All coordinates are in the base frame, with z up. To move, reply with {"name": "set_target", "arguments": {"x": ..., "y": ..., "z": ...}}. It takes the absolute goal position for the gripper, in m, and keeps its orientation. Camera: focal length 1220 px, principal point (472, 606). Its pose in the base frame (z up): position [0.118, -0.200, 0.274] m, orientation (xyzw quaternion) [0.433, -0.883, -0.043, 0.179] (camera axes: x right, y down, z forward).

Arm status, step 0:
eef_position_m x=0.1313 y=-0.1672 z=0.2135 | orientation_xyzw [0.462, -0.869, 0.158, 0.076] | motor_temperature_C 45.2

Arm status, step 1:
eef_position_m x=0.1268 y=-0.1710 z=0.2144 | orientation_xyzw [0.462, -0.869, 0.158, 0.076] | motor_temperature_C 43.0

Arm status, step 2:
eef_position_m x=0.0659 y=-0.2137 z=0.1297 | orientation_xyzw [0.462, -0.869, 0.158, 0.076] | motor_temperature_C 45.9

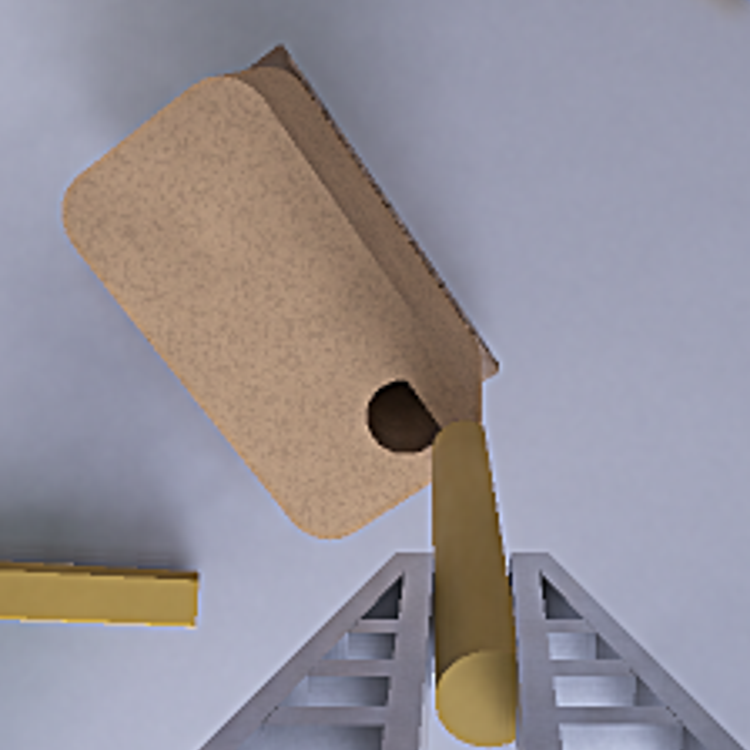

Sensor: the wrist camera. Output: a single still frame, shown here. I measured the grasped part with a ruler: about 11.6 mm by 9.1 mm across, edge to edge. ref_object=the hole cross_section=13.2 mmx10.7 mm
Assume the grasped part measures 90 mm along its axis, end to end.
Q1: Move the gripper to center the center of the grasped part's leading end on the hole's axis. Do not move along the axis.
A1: {"name": "set_target", "arguments": {"x": 0.0768, "y": -0.2089, "z": 0.1279}}

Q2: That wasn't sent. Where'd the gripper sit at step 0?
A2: x=0.1313 y=-0.1672 z=0.2135
